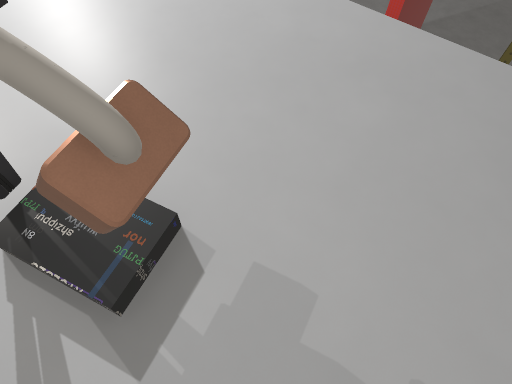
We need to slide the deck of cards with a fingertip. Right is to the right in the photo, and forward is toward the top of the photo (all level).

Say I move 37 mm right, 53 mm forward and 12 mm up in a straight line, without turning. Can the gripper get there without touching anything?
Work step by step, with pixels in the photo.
Path of the gripper's tip: (10, 189) to (82, 115)
Height above the table: 8 mm to 19 mm
Nothing is in the way.
Answer: Yes.
